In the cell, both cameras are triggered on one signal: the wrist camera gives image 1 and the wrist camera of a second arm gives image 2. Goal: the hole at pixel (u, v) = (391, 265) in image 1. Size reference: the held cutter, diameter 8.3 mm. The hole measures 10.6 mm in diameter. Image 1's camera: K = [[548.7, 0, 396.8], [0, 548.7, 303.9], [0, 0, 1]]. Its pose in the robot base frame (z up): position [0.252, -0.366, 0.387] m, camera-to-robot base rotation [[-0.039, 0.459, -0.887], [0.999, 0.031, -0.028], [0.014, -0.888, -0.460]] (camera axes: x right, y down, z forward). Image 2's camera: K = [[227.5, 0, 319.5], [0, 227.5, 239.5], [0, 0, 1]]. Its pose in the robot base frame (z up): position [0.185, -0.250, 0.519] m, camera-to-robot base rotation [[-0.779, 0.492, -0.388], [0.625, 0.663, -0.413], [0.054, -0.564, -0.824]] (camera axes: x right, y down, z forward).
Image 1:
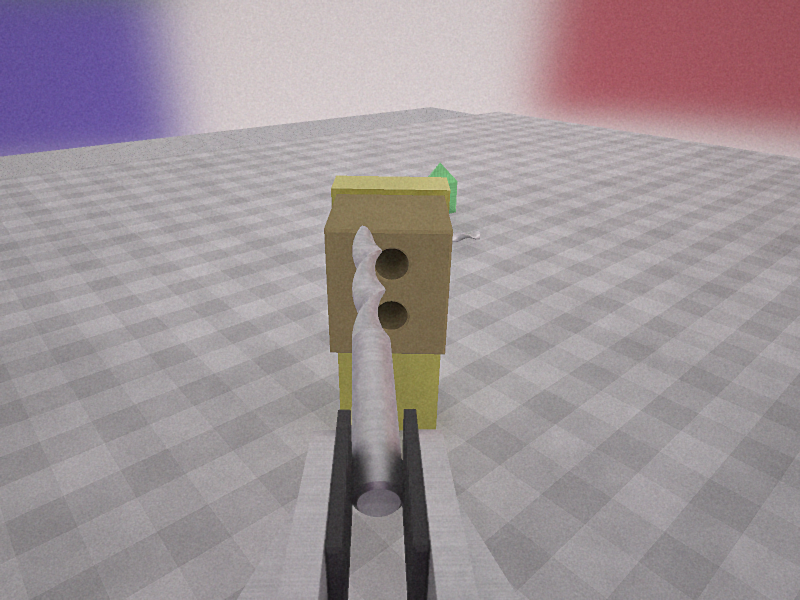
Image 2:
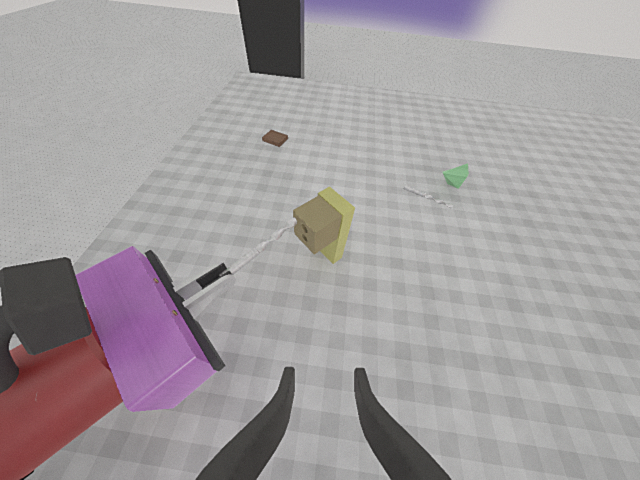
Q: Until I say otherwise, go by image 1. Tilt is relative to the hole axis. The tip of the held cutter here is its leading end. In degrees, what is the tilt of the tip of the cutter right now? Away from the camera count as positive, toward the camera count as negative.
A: -5.2°
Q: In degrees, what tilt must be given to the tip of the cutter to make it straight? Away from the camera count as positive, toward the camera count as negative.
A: +5.2°
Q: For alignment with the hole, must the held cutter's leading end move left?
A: no
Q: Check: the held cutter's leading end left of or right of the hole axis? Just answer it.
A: left
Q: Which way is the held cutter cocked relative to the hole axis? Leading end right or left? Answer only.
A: left
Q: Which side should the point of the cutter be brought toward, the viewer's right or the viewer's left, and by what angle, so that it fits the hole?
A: The viewer's right, 4.7°
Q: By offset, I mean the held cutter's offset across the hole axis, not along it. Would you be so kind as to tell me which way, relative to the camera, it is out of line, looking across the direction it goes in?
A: Toward the camera
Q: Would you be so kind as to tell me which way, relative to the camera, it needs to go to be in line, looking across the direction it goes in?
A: Away from the camera
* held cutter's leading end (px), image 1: [366, 238]
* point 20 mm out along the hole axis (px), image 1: [390, 293]
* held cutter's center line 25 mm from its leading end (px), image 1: [368, 281]
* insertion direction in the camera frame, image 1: [0.01, -0.46, 0.89]
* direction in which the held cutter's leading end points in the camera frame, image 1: [-0.07, -0.54, 0.84]
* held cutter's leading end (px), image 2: [295, 220]
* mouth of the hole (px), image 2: [304, 228]
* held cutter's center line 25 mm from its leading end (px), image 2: [277, 234]
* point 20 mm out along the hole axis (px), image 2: [289, 237]
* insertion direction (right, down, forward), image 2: [0.76, -0.51, 0.40]
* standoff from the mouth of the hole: 0.55 cm
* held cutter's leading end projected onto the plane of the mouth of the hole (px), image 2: [299, 217]
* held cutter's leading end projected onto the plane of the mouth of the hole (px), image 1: [367, 231]
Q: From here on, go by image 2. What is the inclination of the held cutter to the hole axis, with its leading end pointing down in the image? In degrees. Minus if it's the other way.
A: -6.6
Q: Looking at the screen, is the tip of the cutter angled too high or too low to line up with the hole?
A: Too high
